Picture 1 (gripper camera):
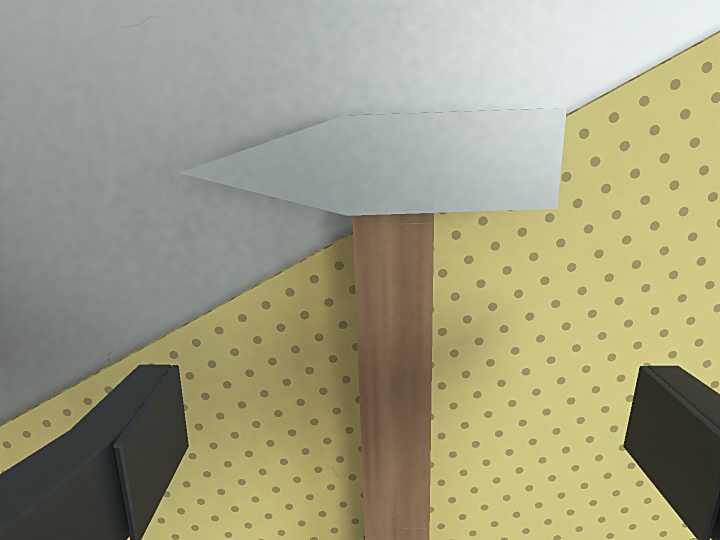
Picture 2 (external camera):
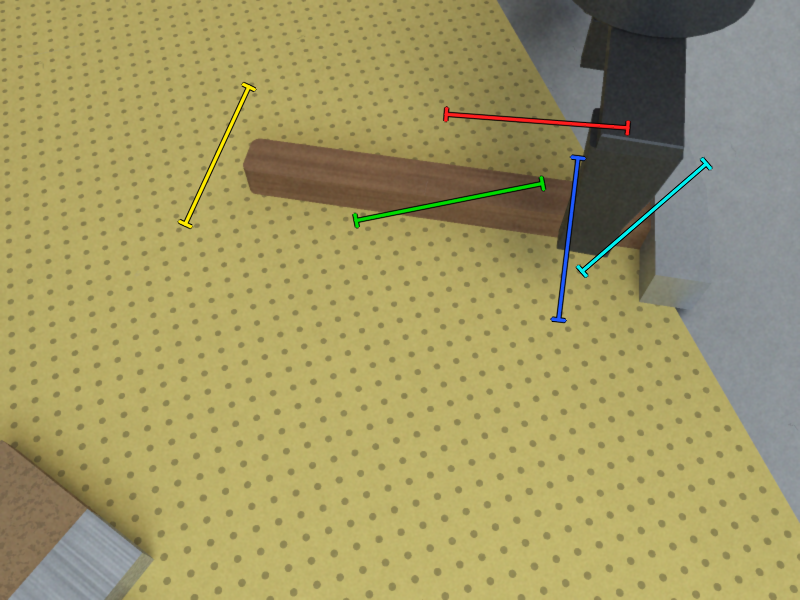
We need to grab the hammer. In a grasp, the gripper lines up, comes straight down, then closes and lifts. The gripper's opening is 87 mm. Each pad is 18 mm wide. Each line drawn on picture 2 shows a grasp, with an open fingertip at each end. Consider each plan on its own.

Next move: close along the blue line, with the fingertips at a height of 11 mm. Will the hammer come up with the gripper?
Yes

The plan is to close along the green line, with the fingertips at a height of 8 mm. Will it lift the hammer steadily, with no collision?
No

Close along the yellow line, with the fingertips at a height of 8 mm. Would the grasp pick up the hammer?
No.

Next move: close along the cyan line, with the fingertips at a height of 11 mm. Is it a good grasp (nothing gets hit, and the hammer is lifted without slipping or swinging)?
Yes
